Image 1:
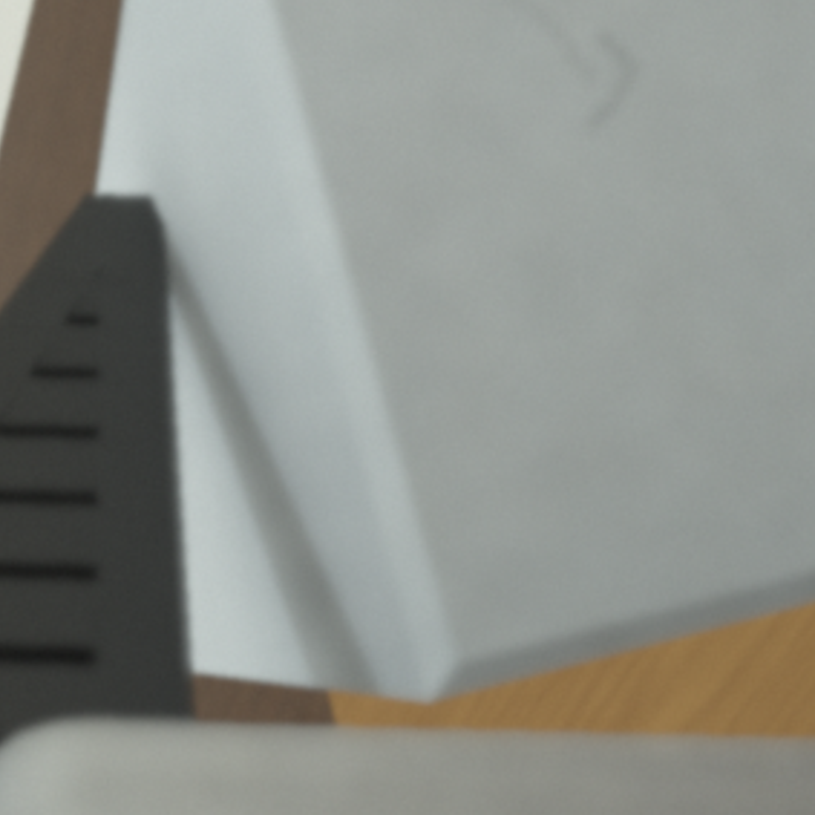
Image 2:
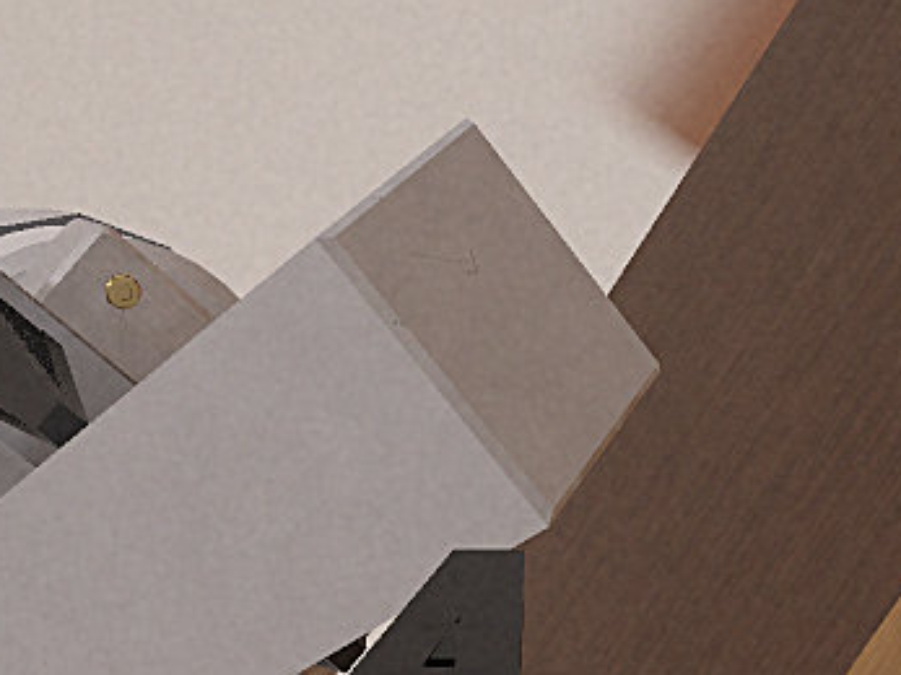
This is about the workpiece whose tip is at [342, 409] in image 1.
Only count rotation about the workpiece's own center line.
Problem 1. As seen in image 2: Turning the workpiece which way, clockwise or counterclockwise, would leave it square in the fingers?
counterclockwise
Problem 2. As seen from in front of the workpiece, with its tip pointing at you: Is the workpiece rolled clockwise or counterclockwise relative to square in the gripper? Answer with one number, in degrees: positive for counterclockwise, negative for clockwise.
-15.2
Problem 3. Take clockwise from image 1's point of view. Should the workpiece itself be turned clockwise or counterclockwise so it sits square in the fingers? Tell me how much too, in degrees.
clockwise, 15.2°
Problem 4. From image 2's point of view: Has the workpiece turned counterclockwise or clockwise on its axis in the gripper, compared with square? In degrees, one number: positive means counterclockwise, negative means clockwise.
-15.2
